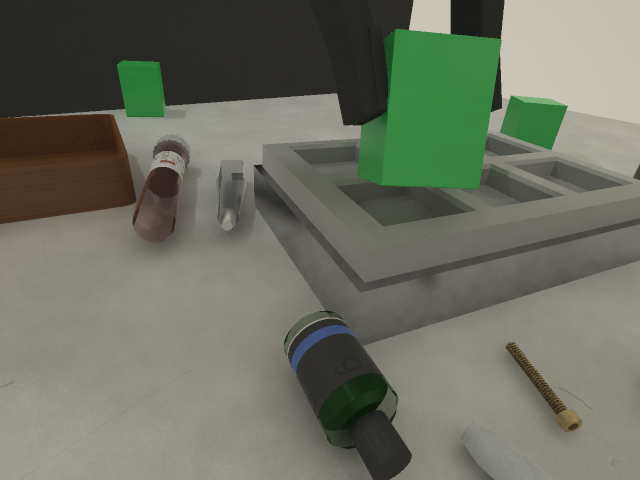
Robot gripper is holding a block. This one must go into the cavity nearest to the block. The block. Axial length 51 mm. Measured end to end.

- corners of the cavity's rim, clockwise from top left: (335, 182), (409, 174), (470, 209), (385, 223)
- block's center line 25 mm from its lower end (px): (419, 119)
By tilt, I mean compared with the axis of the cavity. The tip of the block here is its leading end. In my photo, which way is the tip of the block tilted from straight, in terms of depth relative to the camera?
Toward the camera
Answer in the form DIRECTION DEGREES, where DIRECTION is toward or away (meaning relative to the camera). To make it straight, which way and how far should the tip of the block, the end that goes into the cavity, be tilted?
away 15
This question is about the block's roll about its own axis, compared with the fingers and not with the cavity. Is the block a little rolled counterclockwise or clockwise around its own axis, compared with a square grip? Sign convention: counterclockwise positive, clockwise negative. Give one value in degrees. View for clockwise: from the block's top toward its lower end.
-17
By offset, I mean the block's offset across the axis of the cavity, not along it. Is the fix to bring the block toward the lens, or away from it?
Away from the lens, 4.2 mm.
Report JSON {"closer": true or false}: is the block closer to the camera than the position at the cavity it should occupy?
{"closer": true}
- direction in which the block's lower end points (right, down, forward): [-0.05, 0.97, 0.25]
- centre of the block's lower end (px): (412, 182)
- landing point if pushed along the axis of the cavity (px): (408, 200)
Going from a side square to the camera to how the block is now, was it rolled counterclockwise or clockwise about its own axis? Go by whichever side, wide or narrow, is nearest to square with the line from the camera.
counterclockwise
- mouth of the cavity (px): (399, 195)
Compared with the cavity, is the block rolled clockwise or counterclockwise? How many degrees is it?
18° clockwise
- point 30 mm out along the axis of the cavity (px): (412, 125)
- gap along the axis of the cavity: 8.3 mm
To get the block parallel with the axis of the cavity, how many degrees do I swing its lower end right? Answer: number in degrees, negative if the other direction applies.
-5
